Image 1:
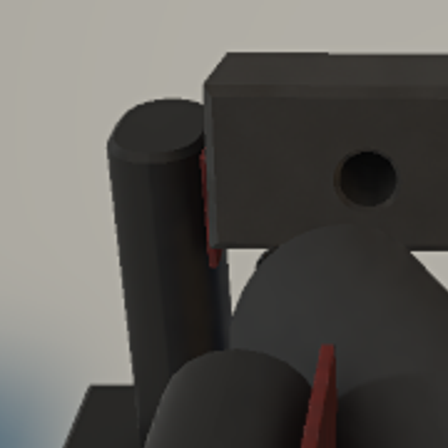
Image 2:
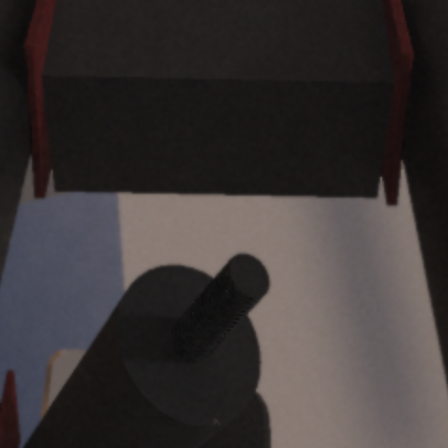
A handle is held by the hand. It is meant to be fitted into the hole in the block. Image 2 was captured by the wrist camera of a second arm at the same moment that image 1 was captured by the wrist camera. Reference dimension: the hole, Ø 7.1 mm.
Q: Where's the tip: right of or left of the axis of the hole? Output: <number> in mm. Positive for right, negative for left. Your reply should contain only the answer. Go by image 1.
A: -6
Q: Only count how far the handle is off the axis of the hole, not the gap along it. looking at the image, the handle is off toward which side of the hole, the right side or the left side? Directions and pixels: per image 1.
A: the left side
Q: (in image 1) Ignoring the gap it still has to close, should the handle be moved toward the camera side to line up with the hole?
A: Yes
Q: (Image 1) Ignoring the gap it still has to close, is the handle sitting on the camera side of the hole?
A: No
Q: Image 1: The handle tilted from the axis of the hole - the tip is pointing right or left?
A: left
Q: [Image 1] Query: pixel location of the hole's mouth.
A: (367, 181)
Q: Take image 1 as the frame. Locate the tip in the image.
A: (279, 269)
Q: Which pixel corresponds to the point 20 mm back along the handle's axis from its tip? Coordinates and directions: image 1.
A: (345, 338)
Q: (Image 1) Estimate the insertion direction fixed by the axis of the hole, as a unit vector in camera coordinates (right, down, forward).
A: [0.01, -0.27, 0.96]
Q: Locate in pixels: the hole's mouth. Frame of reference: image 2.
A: (188, 127)
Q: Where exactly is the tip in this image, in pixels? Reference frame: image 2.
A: (249, 274)
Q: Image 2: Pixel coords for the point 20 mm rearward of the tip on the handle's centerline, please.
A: (179, 353)
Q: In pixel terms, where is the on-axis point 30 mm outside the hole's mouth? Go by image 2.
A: (188, 284)
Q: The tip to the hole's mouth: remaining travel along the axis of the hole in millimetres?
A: 24 mm
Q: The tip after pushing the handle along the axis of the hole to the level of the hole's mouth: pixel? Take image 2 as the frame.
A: (255, 145)
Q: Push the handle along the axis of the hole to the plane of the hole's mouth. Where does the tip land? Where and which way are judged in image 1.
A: (306, 197)
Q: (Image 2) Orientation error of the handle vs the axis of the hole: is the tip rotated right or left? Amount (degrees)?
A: 26° right
